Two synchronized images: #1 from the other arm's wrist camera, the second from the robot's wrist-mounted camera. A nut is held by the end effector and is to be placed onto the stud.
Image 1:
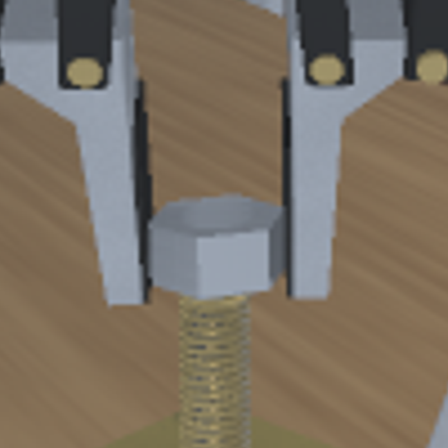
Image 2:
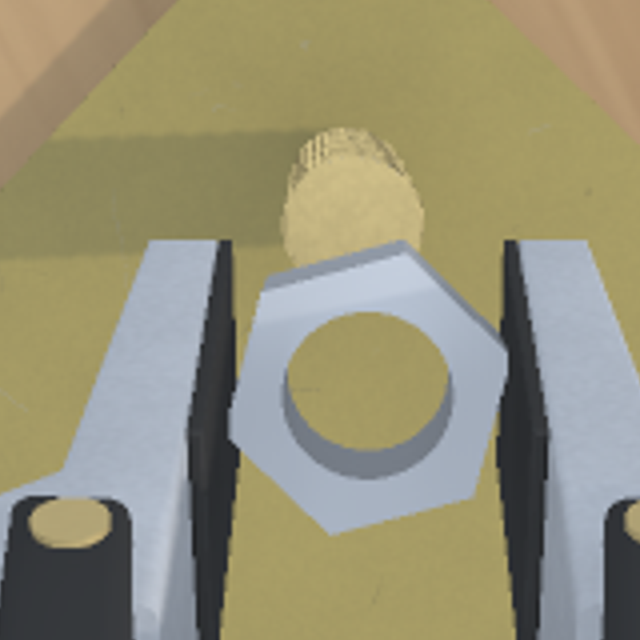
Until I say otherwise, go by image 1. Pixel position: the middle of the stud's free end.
(214, 289)
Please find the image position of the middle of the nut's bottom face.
(219, 275)
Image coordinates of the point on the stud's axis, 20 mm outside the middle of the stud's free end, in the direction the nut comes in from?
(213, 175)
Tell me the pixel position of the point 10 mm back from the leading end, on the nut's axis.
(217, 216)
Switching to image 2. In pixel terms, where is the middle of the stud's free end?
(353, 226)
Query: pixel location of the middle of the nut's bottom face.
(367, 372)
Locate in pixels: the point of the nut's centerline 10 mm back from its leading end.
(367, 395)
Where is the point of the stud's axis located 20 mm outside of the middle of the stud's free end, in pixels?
(358, 257)
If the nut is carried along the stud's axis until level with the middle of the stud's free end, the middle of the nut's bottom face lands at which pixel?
(365, 357)
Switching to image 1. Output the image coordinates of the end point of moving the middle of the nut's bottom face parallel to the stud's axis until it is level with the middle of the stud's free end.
(219, 314)
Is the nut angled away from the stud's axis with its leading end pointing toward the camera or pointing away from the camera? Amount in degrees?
1 degree toward
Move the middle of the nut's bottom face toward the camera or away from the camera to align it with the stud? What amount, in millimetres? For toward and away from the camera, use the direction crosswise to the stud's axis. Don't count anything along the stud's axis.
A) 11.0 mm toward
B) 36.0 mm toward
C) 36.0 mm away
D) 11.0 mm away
D
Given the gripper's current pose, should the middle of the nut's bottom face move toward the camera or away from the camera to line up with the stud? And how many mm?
11.0 mm away
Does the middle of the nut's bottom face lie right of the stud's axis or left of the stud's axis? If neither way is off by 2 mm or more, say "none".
none
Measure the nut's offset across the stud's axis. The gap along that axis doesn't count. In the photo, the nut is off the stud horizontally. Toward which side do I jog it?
The left side
